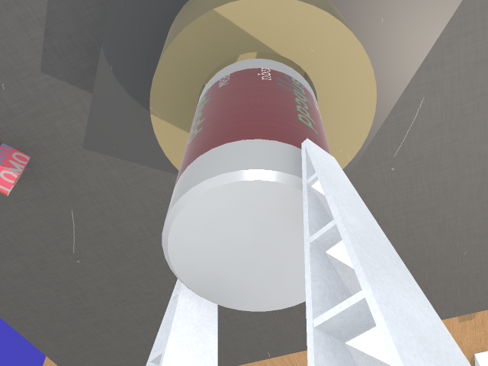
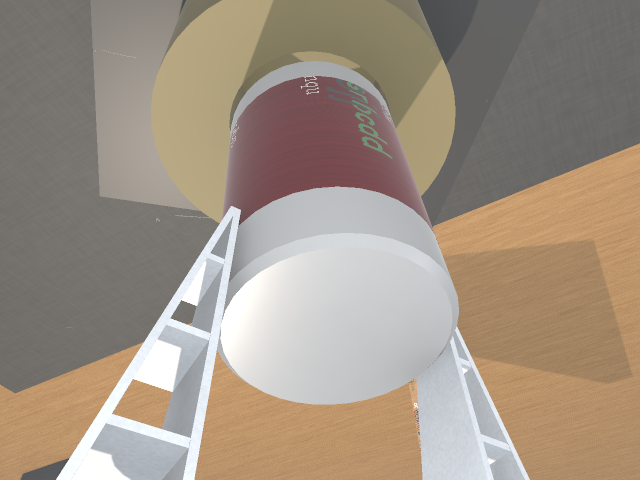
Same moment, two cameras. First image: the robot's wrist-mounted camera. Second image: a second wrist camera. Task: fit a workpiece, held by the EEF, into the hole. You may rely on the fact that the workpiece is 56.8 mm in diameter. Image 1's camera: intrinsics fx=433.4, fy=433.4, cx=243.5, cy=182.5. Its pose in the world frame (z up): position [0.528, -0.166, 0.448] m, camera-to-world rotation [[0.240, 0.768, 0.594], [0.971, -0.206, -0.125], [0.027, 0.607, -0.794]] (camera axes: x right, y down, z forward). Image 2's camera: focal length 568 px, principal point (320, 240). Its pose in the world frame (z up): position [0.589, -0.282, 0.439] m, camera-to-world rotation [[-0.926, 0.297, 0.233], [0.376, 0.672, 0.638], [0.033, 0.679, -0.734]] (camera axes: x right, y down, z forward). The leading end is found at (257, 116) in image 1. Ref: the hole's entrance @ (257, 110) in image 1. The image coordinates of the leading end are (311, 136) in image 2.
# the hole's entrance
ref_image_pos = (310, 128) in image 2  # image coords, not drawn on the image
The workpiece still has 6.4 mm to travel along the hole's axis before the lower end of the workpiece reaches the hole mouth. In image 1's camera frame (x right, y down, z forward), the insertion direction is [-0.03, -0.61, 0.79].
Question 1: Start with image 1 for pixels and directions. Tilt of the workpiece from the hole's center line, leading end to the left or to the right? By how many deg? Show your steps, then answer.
Leading end at (257, 116)
50 mm back along its center line: (256, 174)
If it were straight, that would be at (264, 179)
The difference has a component of 6.6 px to the left
At about 2.63 px/mm, that's 6.6 / 2.63 = 2.5 mm
Its back end leans asin(2.5 / 50) = 3° that way, so its leading end points to the right
Answer: 3 degrees right
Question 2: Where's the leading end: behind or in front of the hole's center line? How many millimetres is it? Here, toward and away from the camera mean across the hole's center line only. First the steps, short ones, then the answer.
Image 1: leading end at (257, 116), hole at (257, 110)
Image 2: leading end at (311, 136), hole at (310, 128)
Let g be the gap along the axis, d the offset away from image 1's camera, and s the offset to the right in image 1
s ≈ -0.4 mm
In image 1 it looks 2.6 mm out along the axis: 0.47 g + 0.88 d = 2.6
In image 2 it looks 0.3 mm across the axis (right is positive): -0.97 d + 0.23 s = 0.3
Solving: g = 6.3 mm, d = -0.4 mm
Answer: 0.4 mm in front
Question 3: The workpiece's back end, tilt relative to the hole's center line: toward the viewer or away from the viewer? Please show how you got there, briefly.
Leading end at (257, 116)
50 mm back along its center line: (256, 174)
If it were straight, that would be at (264, 179)
The difference has a component of 5.9 px toward the viewer
At about 2.11 px/mm, that's 5.9 / 2.11 = 2.8 mm
Its back end leans asin(2.8 / 50) = 3° that way, so its leading end points away from the viewer
Answer: Toward
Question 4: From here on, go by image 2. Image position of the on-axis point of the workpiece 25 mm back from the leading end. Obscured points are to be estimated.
(316, 175)
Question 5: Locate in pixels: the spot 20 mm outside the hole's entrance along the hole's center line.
(311, 160)
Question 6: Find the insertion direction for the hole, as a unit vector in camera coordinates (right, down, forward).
[-0.03, -0.68, 0.73]
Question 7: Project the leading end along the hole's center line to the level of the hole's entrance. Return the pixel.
(311, 127)
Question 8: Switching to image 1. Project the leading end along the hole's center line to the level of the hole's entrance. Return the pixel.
(256, 109)
